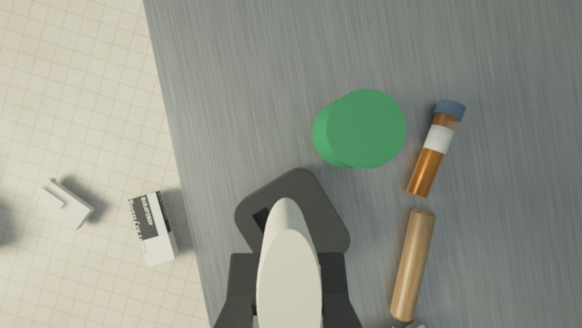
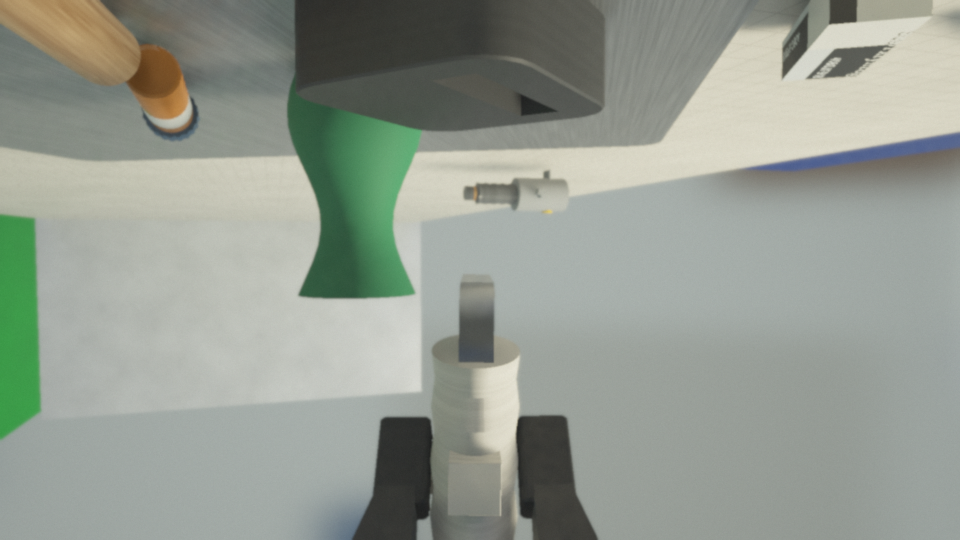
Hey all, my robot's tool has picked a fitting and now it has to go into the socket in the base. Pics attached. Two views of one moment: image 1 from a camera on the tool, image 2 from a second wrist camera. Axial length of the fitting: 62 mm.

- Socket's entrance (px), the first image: (276, 239)
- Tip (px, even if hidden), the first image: (285, 242)
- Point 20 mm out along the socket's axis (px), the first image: (275, 249)
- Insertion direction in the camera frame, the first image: [-0.01, -0.05, 1.00]
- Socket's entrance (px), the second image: (501, 97)
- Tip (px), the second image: (476, 277)
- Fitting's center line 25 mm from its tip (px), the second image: (474, 404)
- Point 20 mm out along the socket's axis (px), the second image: (501, 207)
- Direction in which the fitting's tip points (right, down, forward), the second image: [0.01, -1.00, -0.04]
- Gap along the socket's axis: 33 mm
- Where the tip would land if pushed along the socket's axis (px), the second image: (476, 105)
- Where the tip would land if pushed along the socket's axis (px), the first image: (285, 226)
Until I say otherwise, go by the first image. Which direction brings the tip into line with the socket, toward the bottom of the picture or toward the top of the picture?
Down
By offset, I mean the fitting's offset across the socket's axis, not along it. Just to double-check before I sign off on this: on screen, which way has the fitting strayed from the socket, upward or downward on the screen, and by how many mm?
Upward, 6 mm
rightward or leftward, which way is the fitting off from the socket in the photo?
rightward
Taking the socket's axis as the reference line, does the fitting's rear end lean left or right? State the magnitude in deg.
1 degree right
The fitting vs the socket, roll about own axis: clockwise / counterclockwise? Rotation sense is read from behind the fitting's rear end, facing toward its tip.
Clockwise
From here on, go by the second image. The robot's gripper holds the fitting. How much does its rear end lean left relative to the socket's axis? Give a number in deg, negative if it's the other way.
1
